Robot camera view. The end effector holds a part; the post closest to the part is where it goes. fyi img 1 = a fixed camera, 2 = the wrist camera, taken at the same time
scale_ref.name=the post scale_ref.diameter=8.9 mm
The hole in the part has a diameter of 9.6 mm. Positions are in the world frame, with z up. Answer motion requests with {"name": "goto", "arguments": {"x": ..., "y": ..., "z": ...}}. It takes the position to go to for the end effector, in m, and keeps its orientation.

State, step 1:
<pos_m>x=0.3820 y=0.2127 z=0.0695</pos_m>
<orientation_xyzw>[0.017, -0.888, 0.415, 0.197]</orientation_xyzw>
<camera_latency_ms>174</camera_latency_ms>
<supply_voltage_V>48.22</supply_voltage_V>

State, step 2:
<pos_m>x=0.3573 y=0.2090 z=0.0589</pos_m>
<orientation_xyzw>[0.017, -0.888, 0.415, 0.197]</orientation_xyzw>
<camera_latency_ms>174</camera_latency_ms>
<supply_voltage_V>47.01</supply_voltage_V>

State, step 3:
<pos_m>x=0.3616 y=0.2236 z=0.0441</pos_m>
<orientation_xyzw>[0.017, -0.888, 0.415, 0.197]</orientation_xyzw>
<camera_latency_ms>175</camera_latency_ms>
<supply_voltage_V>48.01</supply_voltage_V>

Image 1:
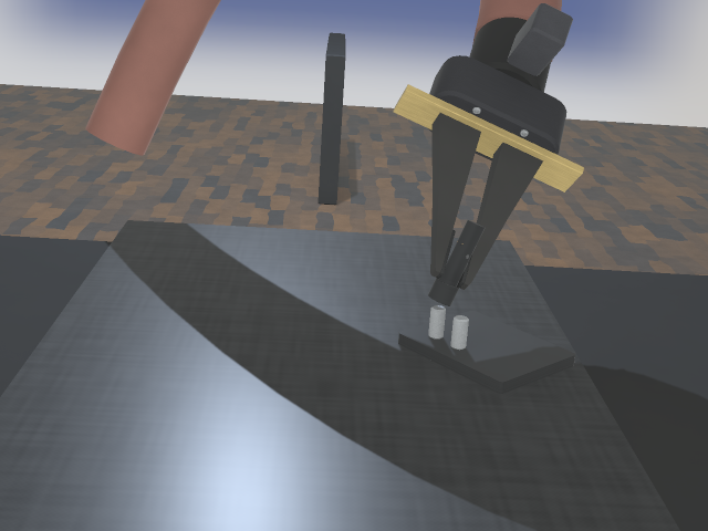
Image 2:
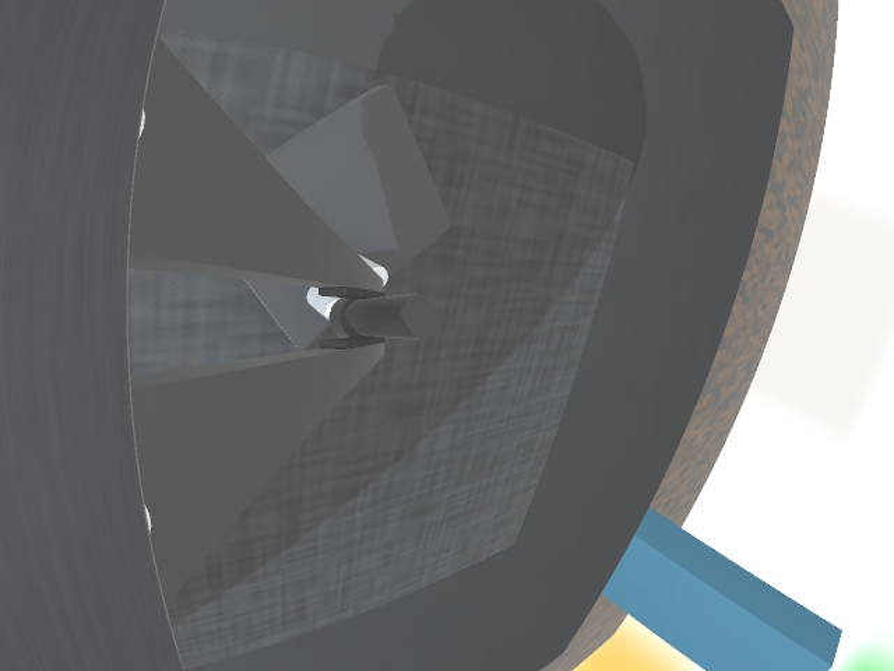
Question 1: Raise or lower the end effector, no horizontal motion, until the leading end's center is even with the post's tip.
{"name": "goto", "arguments": {"x": 0.3616, "y": 0.2236, "z": 0.0392}}
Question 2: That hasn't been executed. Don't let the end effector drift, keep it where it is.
{"name": "goto", "arguments": {"x": 0.3616, "y": 0.2236, "z": 0.0441}}
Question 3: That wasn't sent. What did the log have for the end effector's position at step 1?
x=0.3820 y=0.2127 z=0.0695
